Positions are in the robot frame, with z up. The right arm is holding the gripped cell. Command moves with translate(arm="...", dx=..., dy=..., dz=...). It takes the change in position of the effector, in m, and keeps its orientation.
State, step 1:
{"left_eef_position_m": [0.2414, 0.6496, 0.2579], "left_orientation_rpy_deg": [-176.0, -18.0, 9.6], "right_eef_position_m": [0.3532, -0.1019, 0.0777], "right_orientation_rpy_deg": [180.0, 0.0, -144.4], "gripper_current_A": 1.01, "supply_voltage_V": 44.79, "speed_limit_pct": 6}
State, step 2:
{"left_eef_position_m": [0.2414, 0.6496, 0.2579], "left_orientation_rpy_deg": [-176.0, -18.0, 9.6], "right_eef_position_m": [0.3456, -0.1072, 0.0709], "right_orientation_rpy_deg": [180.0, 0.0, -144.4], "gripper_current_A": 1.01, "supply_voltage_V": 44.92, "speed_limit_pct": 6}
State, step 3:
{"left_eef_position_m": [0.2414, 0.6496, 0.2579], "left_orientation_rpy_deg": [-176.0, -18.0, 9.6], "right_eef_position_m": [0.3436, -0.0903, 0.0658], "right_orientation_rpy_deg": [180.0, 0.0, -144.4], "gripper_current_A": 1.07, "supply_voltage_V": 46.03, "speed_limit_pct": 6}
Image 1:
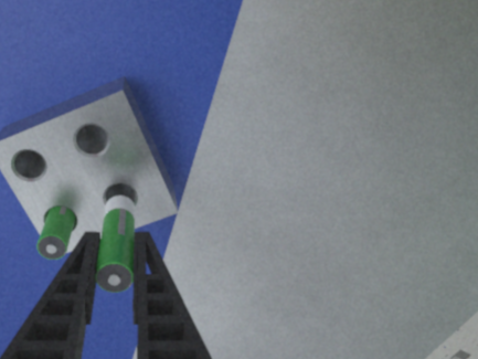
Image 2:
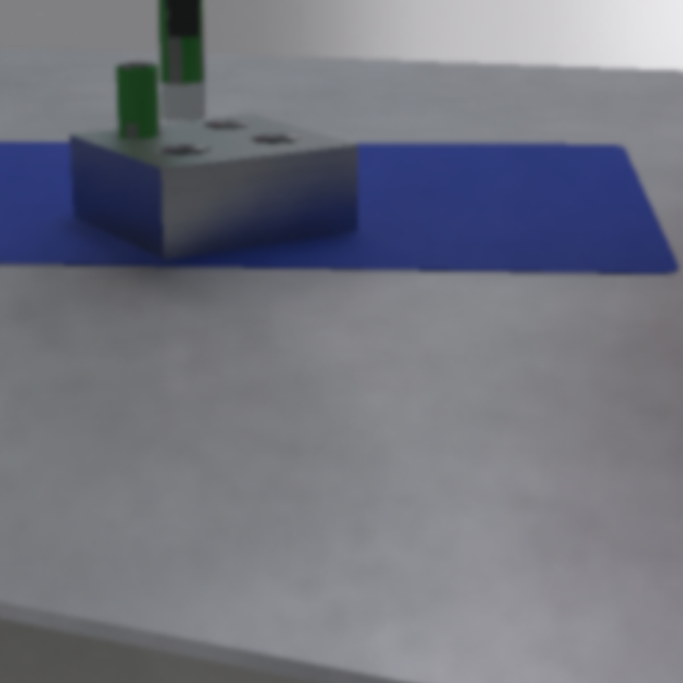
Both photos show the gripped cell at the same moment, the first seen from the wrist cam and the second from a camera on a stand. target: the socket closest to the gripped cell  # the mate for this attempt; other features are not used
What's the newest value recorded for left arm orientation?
[-176.0, -18.0, 9.6]
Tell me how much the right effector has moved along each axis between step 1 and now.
[-0.0096, 0.0116, -0.0119]
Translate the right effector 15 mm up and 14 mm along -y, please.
translate(arm="right", dx=0.0000, dy=-0.0140, dz=0.0150)
